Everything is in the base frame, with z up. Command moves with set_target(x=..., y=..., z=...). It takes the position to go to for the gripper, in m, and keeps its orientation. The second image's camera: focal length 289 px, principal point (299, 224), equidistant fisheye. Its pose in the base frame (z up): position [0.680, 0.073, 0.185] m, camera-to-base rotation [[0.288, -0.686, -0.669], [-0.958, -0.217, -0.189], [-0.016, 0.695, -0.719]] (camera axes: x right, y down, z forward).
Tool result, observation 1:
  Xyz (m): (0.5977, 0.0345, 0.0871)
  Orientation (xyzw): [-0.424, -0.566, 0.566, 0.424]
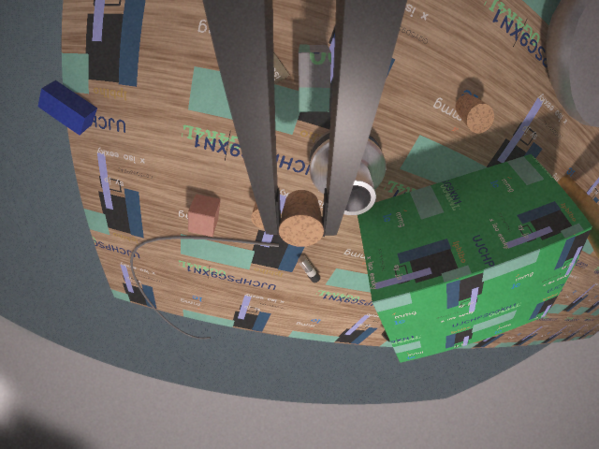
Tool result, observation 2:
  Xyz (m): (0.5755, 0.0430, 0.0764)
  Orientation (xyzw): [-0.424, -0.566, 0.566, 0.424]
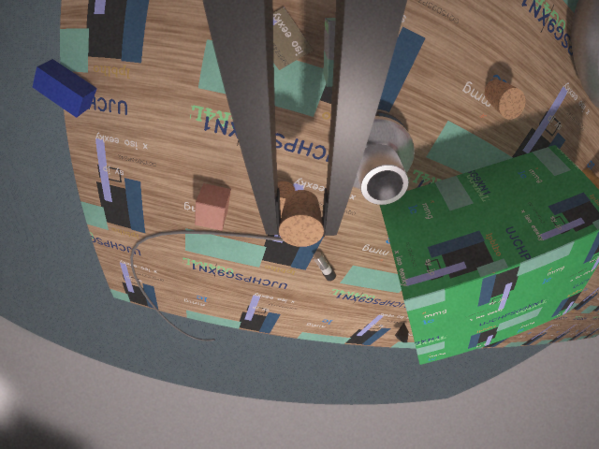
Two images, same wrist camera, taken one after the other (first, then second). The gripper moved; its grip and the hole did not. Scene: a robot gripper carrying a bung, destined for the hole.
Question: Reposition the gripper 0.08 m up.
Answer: set_target(x=0.5755, y=0.0430, z=0.1564)
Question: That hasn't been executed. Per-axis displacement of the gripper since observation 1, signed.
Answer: (-0.0222, 0.0085, -0.0107)
